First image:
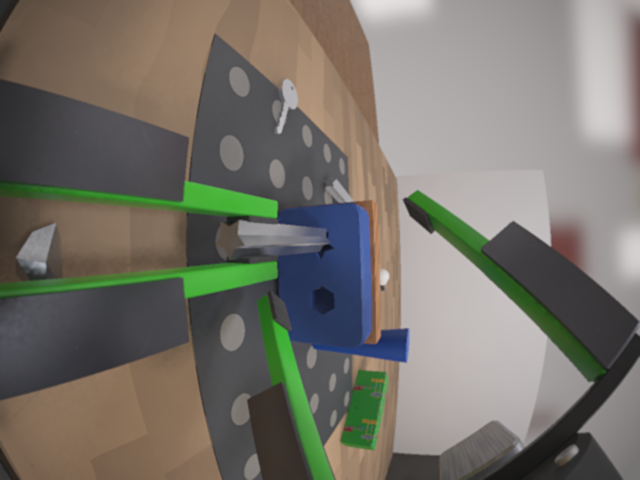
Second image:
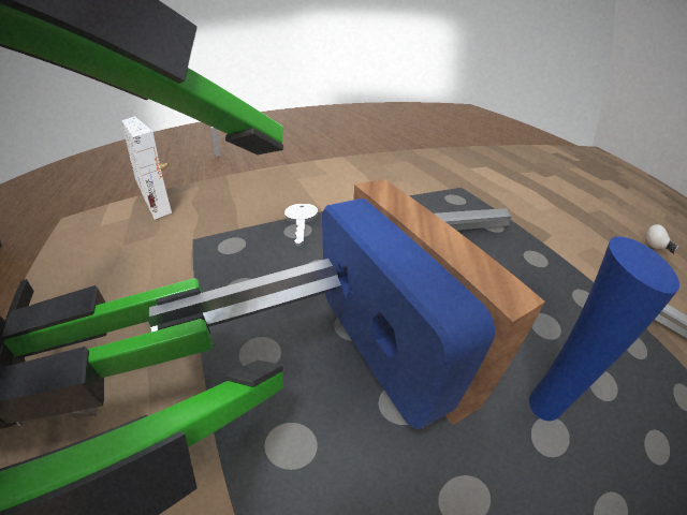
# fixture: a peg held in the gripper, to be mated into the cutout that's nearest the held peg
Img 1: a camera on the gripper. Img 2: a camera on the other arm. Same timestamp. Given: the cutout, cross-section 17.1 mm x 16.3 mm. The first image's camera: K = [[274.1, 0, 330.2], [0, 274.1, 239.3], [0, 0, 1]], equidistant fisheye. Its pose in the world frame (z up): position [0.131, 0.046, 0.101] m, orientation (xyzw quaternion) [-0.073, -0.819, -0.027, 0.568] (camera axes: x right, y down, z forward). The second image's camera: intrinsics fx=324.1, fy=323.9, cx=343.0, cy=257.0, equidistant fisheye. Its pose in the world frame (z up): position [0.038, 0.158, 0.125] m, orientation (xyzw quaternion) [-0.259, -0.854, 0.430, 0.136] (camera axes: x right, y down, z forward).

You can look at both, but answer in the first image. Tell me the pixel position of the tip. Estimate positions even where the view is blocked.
(319, 239)

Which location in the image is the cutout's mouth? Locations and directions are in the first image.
(319, 244)

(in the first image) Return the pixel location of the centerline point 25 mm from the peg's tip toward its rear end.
(300, 238)

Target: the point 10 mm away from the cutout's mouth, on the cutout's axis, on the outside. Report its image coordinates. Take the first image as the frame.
(313, 244)

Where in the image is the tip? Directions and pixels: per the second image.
(333, 274)

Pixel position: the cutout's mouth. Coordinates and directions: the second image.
(343, 279)

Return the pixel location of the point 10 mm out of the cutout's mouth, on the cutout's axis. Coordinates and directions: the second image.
(321, 285)

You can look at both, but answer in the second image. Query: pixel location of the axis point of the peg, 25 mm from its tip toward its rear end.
(278, 290)

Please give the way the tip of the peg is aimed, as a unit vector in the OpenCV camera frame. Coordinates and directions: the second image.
[0.90, -0.25, 0.35]

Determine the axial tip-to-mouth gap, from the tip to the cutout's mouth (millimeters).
3.0

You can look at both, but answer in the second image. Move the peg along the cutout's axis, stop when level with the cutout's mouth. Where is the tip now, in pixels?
(340, 272)

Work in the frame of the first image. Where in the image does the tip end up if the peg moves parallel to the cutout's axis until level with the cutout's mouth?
(321, 239)

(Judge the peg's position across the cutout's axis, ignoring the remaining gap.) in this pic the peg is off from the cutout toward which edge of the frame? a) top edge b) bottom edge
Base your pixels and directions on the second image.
a

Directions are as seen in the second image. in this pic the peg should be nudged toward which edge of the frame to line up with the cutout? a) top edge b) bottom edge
b

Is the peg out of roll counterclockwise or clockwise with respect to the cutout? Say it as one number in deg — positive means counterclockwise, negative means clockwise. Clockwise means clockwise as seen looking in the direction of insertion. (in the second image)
-2.3

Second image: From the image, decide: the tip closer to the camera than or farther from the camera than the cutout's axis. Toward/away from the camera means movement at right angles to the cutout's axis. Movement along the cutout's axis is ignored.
farther

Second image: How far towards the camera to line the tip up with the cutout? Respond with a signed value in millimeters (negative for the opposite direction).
1.5
